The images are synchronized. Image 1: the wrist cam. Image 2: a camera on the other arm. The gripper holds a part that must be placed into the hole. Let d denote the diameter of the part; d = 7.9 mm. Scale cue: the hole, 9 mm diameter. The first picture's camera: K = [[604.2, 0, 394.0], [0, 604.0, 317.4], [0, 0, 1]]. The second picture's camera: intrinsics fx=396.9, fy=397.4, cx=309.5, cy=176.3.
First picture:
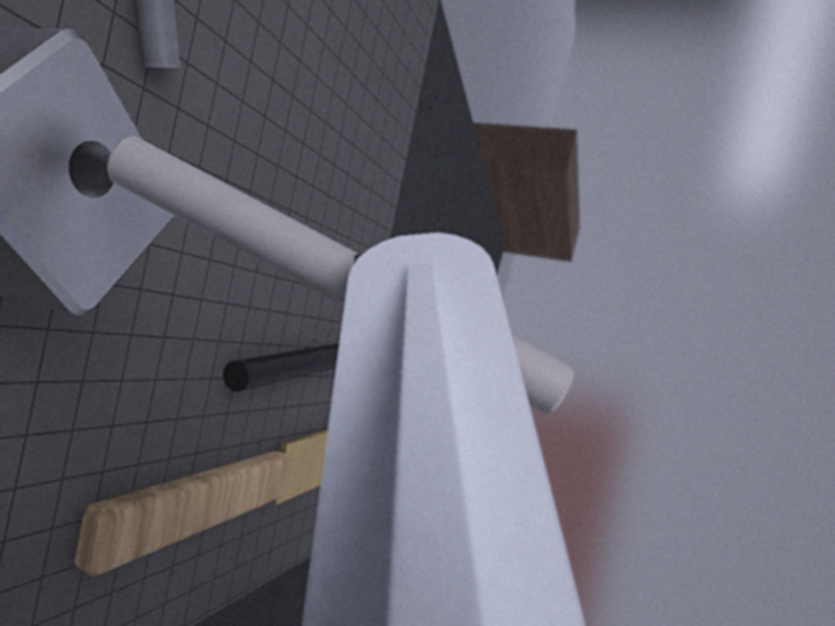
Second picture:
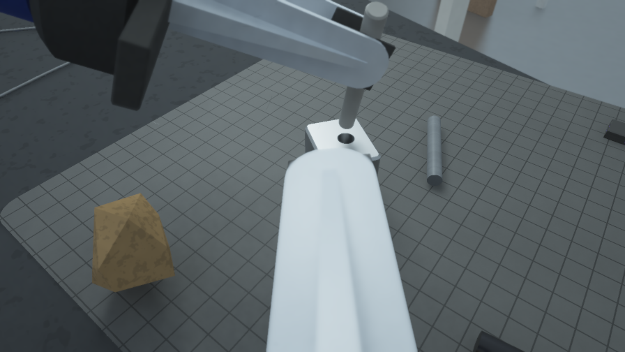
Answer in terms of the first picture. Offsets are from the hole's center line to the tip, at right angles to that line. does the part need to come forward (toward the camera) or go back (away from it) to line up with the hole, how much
back, 1 mm
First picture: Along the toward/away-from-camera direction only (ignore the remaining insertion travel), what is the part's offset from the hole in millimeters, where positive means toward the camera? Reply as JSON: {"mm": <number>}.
{"mm": 1}
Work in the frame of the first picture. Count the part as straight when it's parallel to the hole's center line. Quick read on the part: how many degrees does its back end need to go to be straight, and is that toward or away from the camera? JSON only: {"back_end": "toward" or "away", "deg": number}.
{"back_end": "toward", "deg": 13}
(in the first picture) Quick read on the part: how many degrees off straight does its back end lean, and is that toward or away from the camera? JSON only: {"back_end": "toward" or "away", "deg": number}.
{"back_end": "away", "deg": 13}
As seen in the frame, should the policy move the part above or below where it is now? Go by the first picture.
Below
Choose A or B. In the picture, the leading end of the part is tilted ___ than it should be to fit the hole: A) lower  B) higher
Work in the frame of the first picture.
B
